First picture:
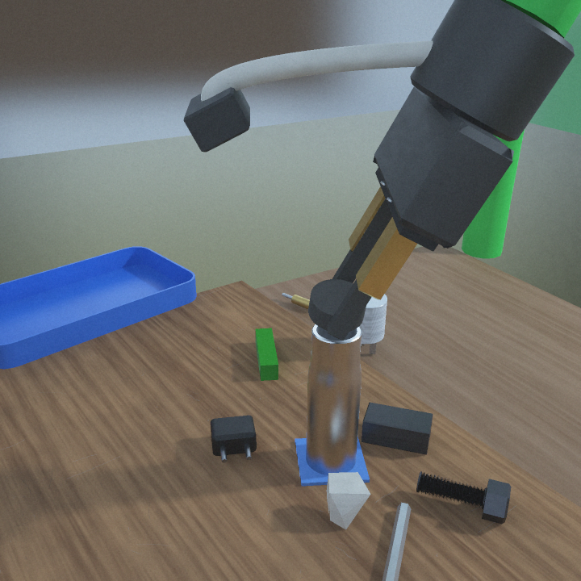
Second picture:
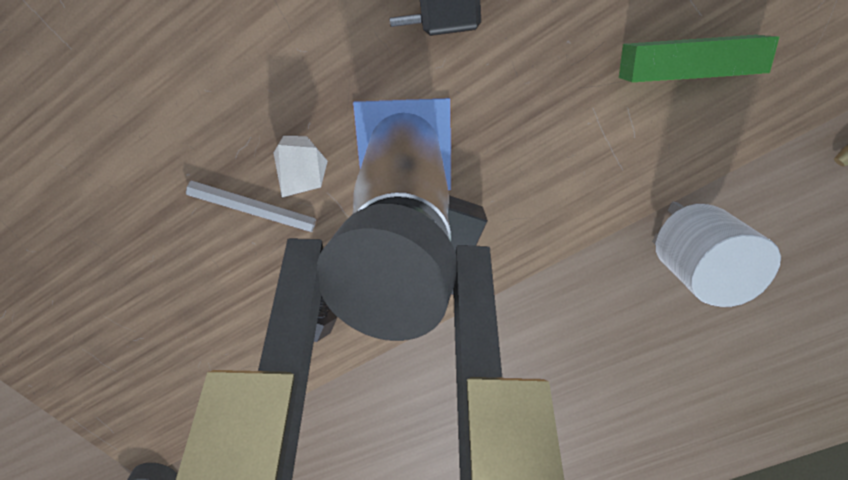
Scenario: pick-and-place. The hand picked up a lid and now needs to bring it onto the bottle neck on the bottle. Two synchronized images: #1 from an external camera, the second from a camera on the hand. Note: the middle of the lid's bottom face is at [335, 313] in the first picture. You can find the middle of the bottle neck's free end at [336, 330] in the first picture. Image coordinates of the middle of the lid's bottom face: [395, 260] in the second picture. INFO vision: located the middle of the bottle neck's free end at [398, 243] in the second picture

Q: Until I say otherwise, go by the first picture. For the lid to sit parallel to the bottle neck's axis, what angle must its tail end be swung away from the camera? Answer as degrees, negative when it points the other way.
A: +14
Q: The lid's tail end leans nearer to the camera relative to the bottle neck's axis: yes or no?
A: yes
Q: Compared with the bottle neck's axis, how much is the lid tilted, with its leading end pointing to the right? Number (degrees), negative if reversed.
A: -6
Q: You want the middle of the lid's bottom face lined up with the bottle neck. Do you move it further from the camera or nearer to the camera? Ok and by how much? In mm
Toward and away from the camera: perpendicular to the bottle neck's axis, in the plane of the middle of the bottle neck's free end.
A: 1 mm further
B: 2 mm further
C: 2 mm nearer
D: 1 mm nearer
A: A
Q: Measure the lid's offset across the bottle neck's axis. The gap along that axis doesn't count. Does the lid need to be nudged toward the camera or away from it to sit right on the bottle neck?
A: Away from it
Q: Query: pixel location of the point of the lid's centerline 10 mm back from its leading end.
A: [337, 302]
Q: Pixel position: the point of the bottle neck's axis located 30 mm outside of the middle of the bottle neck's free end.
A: [338, 292]
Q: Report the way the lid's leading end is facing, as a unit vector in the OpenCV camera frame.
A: [-0.09, 0.75, 0.65]
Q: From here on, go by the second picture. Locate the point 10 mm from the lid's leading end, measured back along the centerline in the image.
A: [386, 278]
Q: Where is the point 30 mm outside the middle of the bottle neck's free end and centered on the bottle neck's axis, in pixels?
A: [396, 292]
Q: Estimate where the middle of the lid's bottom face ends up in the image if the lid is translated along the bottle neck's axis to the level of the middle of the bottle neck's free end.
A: [396, 239]
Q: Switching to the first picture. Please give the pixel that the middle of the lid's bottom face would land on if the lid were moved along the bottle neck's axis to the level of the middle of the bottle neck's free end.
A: [335, 330]
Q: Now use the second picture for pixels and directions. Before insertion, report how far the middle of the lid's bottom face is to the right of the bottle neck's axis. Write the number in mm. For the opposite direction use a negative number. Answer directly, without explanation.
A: -1
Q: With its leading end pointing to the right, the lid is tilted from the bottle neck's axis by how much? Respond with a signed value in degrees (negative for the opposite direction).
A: +14
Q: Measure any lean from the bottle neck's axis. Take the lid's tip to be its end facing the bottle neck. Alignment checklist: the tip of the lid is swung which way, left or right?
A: right
